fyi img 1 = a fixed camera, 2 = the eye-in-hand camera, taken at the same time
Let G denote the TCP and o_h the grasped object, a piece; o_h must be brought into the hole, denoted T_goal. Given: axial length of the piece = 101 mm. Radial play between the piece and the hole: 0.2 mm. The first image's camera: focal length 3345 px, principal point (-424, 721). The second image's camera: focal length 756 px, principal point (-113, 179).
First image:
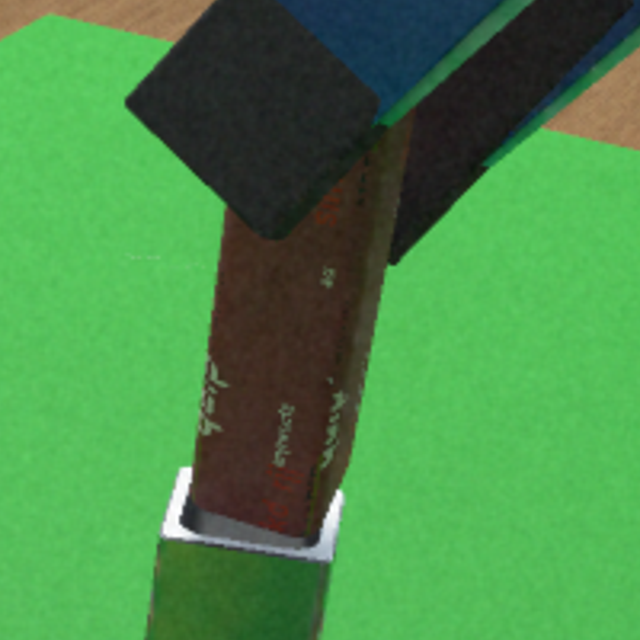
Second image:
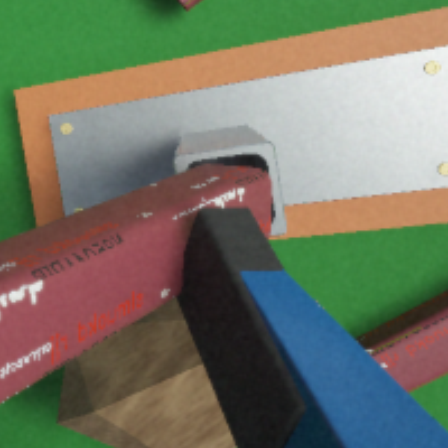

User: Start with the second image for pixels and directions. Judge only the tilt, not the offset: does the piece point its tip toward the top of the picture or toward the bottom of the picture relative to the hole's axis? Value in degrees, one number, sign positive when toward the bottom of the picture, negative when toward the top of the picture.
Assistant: -6
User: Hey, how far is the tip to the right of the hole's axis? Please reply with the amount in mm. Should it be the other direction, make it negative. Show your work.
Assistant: Tip at (230, 203), hole at (229, 194)
Gap along the axis ≈ 5.6 mm
Pushed straight in, it lands at (229, 200)
Its miss has a component of 0.9 px to the right
Scale that way ≈ 4.85 px/mm
Offset = 0.9 / 4.85 = 0.2 mm
So: +0.2
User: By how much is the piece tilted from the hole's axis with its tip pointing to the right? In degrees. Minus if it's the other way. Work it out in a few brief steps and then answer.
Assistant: Tip at (230, 203)
50 mm back along its center line: (110, 262)
If it were straight, that would be at (243, 249)
The difference has a component of 132.7 px to the left
At about 6.41 px/mm, that's 132.7 / 6.41 = 20.7 mm
Its rear end leans asin(20.7 / 50) = 24° that way, so its tip points to the right
So: +24
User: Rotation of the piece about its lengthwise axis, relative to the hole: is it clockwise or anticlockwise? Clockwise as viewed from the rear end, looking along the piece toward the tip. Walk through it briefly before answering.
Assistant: Across its tip, its midline runs from (229, 241) to (231, 165)
Matched to the hole, that would run from (236, 241) to (224, 165)
So it's rolled about 10° clockwise
So: clockwise
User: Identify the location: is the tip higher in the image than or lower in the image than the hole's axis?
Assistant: lower
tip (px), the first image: (270, 474)
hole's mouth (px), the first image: (253, 512)
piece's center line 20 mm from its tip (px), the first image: (286, 368)
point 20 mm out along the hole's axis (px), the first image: (275, 366)
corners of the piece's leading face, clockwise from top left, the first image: (227, 405), (358, 445), (314, 544), (181, 503)
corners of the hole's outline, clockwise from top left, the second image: (182, 162), (265, 150), (277, 227), (193, 236)
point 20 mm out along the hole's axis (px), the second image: (232, 207)
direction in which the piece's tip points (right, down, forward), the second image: [0.72, -0.18, 0.67]
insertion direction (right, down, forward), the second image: [0.38, -0.12, 0.92]
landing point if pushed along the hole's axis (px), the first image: (264, 514)
